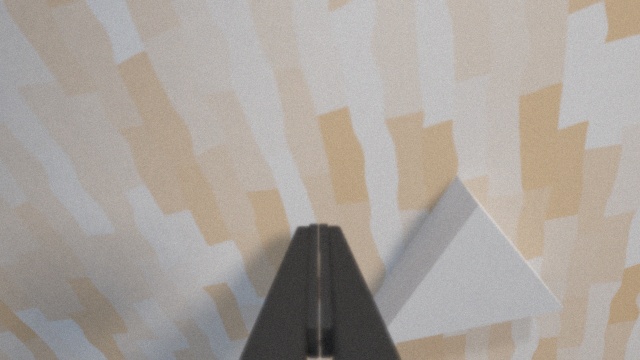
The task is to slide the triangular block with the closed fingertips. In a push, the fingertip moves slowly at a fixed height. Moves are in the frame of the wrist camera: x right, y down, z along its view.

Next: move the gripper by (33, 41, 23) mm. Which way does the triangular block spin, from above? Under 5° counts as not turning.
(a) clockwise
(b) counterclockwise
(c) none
b

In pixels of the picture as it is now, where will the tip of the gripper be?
(413, 344)

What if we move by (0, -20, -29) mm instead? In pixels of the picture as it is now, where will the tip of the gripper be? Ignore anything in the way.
(318, 163)
